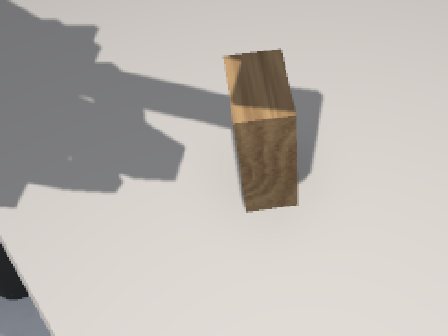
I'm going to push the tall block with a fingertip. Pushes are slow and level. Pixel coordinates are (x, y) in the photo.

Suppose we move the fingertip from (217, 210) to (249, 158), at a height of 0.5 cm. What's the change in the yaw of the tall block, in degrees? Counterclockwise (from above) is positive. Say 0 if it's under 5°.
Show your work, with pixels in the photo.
In the photo, it goes mostly up.
The center of mass is at (263, 134). Projected to the push's height, it's at (266, 171).
The push's line passes left of the center of mass.
Pushing up, left of the center of mass, turns it clockwise.
Answer: -17
